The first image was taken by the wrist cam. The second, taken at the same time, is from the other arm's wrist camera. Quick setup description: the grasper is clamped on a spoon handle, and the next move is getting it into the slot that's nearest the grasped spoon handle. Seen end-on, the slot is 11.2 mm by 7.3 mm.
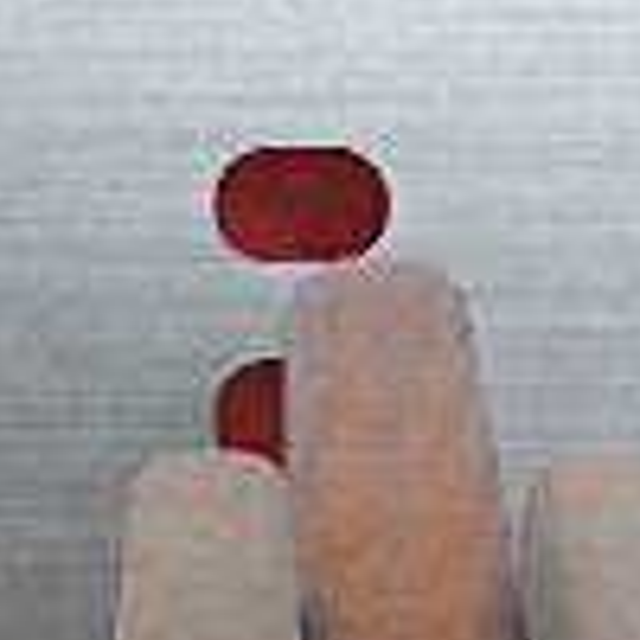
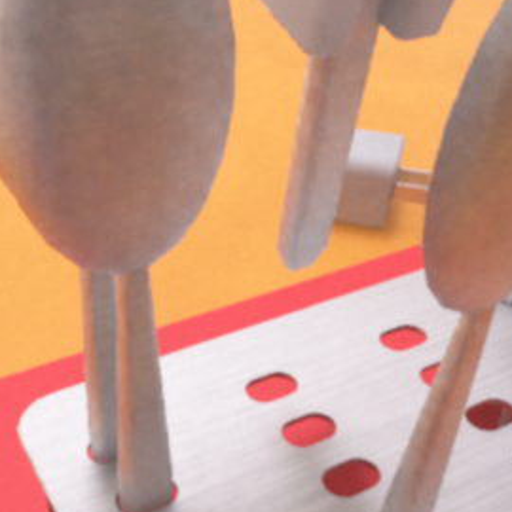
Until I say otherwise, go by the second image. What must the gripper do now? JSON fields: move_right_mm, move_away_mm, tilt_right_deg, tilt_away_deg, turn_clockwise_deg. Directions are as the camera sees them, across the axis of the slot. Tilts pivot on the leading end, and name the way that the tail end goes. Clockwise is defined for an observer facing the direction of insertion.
{"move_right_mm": -2.1, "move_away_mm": -1.8, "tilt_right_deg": -3, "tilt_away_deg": 7, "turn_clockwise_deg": 0}
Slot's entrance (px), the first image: (301, 205)
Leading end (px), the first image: (375, 289)
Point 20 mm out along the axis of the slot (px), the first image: (315, 262)
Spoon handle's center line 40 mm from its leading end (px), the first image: (407, 629)
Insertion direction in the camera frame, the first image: [0.00, 0.05, 1.00]
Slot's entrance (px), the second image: (271, 387)
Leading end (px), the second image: (298, 262)
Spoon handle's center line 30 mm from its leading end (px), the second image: (332, 96)
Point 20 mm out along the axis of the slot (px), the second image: (281, 305)
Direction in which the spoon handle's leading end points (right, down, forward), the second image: [-0.05, 0.60, 0.80]
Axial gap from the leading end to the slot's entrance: 28.2 mm
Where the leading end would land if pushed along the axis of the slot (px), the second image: (283, 382)
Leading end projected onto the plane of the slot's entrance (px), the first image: (345, 203)
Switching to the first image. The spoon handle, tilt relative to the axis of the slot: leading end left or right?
Right
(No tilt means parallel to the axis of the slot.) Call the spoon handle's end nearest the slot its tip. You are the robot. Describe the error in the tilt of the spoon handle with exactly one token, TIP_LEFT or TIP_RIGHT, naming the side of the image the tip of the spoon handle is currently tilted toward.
TIP_RIGHT
